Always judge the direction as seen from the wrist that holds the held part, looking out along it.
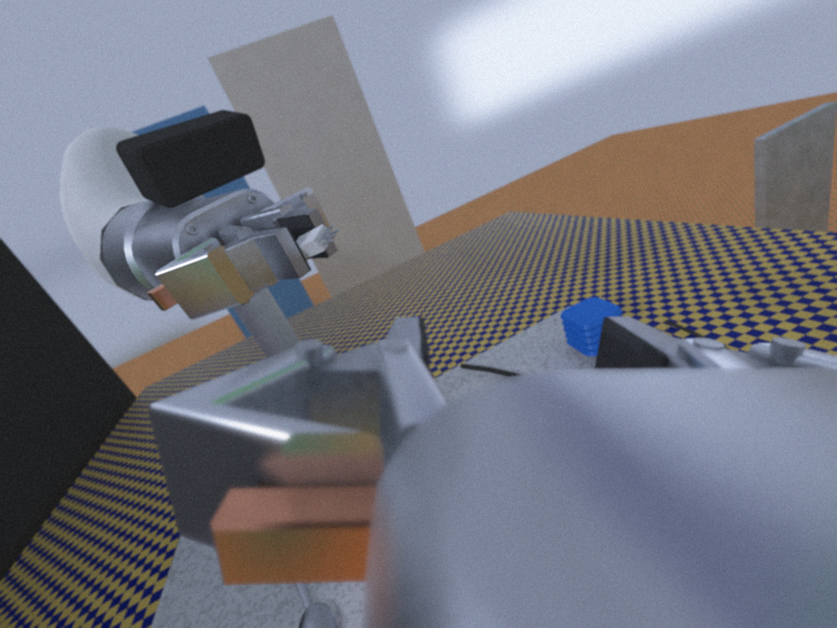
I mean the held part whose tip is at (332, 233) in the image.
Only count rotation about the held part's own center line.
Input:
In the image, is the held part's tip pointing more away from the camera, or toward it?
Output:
toward
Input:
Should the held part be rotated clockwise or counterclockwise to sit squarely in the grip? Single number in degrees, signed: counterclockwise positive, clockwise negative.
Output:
+20
